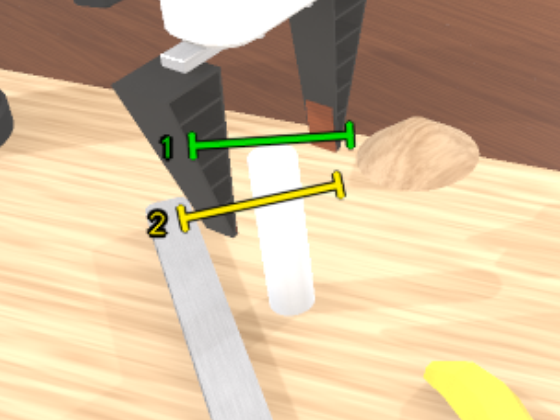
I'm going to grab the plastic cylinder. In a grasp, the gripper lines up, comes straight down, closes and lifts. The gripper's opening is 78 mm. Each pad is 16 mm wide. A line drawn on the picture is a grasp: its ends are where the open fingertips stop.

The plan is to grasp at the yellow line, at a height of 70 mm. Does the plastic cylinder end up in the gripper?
Yes.
